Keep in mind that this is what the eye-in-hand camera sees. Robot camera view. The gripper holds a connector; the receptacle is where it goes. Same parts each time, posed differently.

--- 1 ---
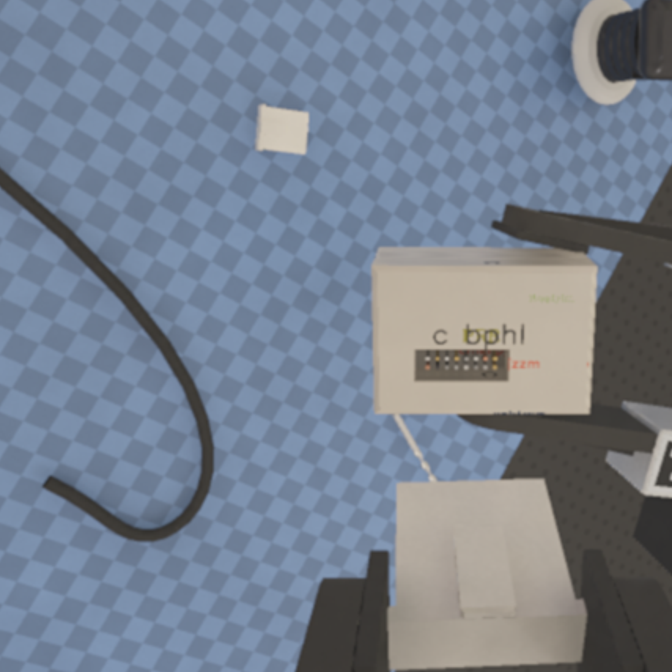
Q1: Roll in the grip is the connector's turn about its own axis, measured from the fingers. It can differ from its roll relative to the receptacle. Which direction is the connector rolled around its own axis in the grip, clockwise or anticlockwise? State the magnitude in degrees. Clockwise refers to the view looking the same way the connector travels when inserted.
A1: 0°
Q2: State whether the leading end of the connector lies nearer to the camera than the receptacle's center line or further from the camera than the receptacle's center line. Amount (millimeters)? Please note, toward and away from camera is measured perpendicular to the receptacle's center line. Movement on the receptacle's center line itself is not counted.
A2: Nearer, 2.0 mm

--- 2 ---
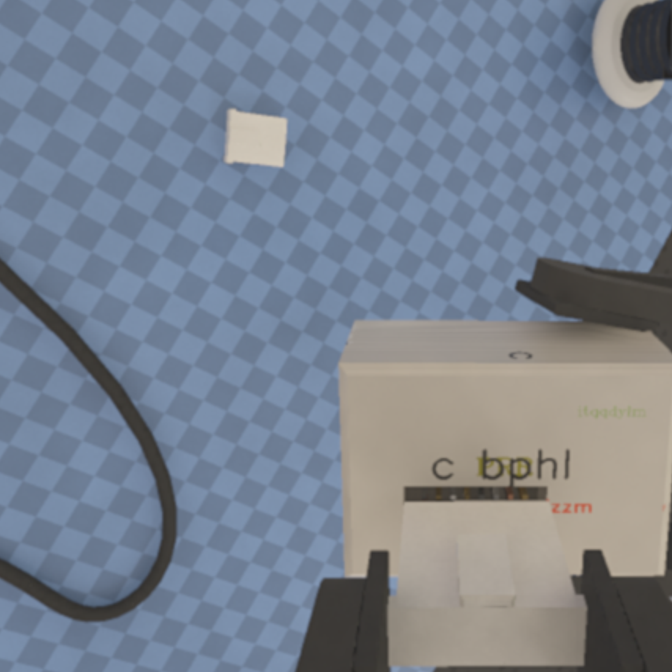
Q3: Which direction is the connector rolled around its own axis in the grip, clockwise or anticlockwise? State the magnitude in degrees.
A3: 0°
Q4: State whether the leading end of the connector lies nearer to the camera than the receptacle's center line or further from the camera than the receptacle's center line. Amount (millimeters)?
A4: 0.0 mm

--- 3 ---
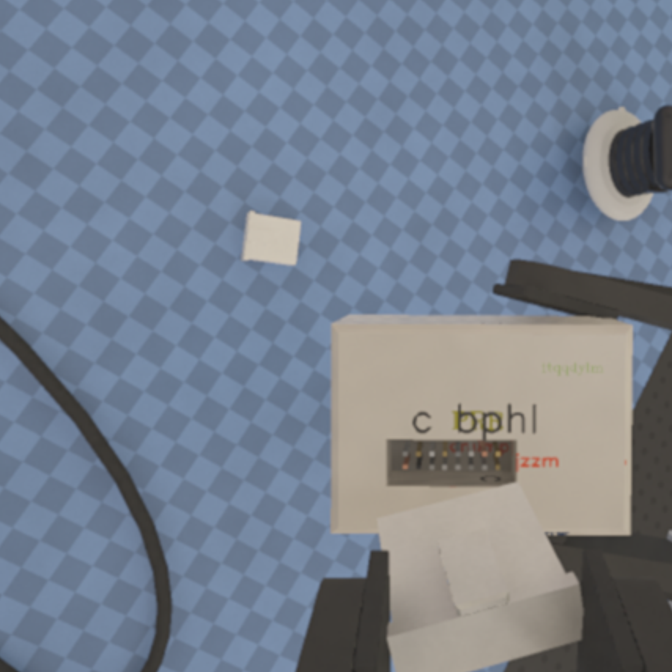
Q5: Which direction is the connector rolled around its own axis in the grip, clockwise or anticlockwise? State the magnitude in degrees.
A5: Anticlockwise, 11°
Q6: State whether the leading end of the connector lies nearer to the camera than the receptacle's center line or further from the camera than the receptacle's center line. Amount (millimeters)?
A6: Further, 4.0 mm
